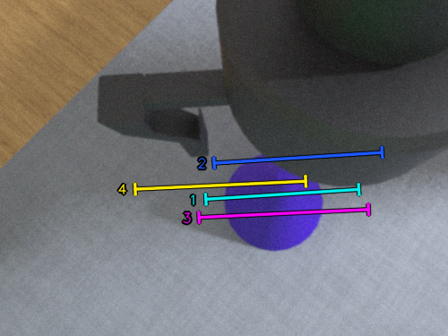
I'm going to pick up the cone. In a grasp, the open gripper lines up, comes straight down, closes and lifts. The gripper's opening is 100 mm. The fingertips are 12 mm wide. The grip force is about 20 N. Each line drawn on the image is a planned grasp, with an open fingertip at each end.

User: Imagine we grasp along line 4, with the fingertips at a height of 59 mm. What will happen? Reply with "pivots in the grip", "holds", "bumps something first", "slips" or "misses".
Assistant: holds
